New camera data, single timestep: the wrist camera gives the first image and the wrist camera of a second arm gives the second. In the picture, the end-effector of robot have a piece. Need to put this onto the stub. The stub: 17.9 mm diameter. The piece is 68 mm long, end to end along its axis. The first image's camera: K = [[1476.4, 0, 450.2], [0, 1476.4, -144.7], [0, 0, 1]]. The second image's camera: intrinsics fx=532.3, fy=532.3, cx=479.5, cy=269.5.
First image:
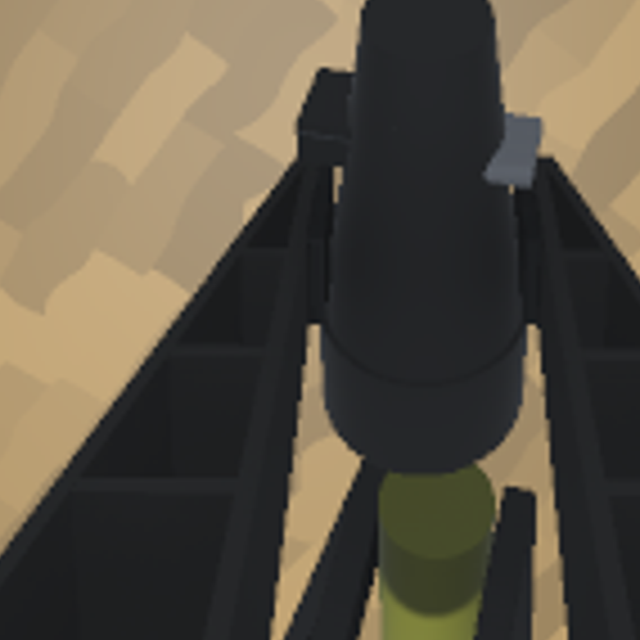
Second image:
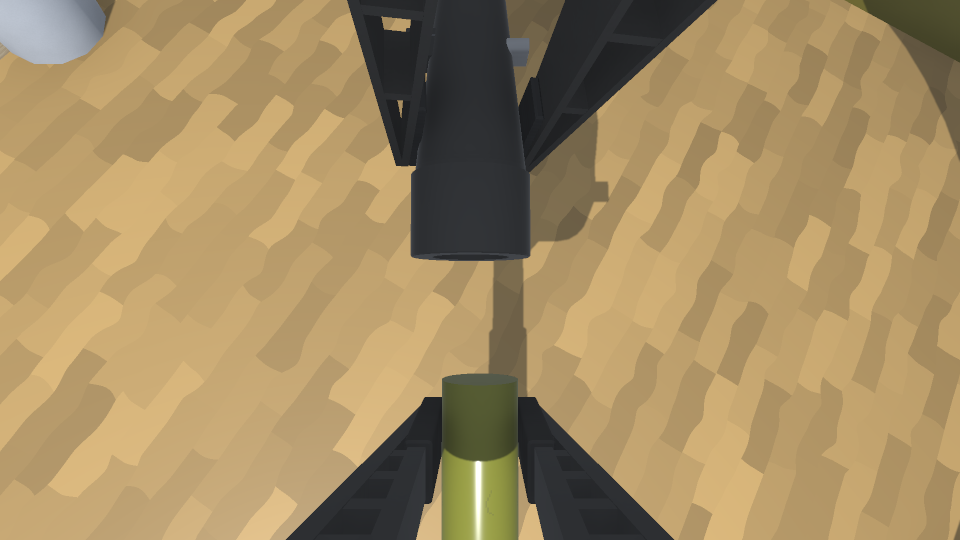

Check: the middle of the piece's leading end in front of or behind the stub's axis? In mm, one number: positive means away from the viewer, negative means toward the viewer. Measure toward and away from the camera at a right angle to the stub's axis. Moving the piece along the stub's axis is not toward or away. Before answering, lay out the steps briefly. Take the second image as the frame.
The second image: leading end at [470, 257], stub at [480, 378]
The first image: leading end at [423, 386], stub at [436, 502]
Let g be the gap along the axis, d the offset away from the second image's camera, and s the offset to the right in the second image
s ≈ -2.2 mm
In the second image it looks 28.2 mm out along the axis: 0.99 g + 0.15 d = 28.2
In the first image it looks 14.9 mm out along the axis: 0.53 g + 0.83 d - 0.16 s = 14.9
Solving: g = 28.6 mm, d = -0.7 mm
Answer: -0.7

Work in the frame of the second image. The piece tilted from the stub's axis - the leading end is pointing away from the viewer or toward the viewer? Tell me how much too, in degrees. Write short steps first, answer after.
If it were straight, the piece would be seen about 94° from end-on
It's seen about 94° from end-on
Its back end leans 94 - 94 = 0°
Answer: 0 deg

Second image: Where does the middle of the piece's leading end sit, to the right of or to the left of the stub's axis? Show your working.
Leading end at [470, 257], stub at [480, 378]
Gap along the axis ≈ 28.7 mm
Pushed straight on, it lands at [470, 379]
Its miss has a component of 9.4 px to the left
Scale that way ≈ 4.26 px/mm
Offset = 9.4 / 4.26 = 2.2 mm
Answer: left

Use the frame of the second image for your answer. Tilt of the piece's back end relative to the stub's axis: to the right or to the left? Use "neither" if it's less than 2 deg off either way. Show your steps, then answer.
Leading end at [470, 257]
50 mm back along its center line: [470, 50]
If it were straight, that would be at [470, 50]
The difference has a component of 0.0 px to the left
At about 4.14 px/mm, that's 0.0 / 4.14 = 0.0 mm
Its back end leans asin(0.0 / 50) = 0° that way
Answer: neither
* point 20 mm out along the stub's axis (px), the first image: [438, 422]
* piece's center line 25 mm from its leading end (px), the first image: [424, 268]
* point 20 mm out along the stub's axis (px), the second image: [480, 293]
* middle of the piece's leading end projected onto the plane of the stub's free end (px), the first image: [421, 503]

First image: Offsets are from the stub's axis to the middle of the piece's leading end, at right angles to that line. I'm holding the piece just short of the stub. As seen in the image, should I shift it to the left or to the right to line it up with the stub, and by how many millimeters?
To the right, 2.3 mm

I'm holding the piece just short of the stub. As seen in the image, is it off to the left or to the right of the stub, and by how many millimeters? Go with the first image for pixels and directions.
To the left, 2.3 mm
